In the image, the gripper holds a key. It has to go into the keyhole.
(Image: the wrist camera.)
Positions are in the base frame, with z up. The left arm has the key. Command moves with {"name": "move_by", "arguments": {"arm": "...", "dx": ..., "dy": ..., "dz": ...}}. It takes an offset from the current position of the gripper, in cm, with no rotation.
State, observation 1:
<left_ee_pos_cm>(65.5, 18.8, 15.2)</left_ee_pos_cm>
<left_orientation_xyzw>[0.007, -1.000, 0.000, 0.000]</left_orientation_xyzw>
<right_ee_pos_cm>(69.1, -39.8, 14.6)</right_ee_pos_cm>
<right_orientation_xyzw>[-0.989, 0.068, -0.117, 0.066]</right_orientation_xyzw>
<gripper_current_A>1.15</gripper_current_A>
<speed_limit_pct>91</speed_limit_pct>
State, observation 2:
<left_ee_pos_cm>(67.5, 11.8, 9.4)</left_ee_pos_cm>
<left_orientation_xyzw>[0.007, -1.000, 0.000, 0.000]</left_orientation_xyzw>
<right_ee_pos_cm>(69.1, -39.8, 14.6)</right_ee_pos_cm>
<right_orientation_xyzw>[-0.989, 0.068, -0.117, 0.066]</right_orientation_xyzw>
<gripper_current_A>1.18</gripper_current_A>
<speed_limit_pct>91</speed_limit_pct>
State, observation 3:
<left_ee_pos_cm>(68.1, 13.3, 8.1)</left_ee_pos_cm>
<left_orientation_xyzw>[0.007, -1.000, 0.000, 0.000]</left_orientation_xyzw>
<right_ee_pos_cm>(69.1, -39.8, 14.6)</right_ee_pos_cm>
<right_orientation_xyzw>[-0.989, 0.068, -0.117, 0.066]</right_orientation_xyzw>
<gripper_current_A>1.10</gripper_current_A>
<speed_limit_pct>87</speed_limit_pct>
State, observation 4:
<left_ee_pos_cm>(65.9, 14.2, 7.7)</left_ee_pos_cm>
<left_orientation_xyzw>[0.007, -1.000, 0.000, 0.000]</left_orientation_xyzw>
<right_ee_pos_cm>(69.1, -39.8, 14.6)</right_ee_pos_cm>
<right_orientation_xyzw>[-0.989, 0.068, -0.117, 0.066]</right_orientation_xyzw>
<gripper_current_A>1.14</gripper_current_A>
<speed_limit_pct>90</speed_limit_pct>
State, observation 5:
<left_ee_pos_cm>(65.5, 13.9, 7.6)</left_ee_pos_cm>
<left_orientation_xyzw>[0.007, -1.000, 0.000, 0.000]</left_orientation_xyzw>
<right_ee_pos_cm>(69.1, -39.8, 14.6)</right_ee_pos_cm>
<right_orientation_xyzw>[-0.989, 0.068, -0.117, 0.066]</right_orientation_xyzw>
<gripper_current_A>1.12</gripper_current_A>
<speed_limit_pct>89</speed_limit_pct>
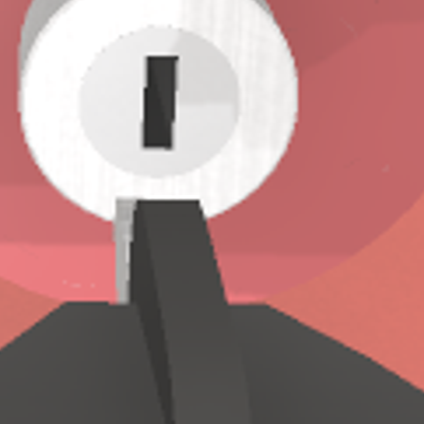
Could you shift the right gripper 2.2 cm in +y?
{"name": "move_by", "arguments": {"arm": "right", "dx": 0.0, "dy": 2.2, "dz": 0.0}}
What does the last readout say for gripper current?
1.12 A
